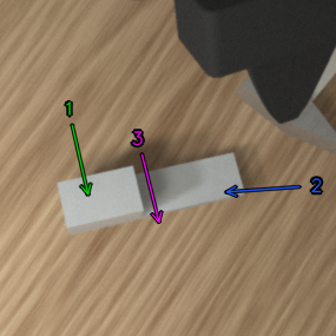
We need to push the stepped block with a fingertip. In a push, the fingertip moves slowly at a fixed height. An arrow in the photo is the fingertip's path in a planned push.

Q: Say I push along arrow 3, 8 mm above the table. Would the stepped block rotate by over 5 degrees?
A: Yes
